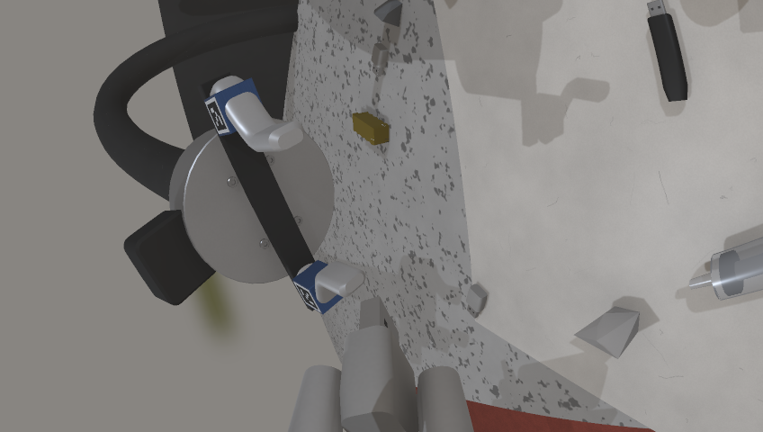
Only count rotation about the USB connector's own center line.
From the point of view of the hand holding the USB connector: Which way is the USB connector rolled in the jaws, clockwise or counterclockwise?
Counterclockwise

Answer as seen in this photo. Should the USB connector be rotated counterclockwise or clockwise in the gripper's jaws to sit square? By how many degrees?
Clockwise, 22°
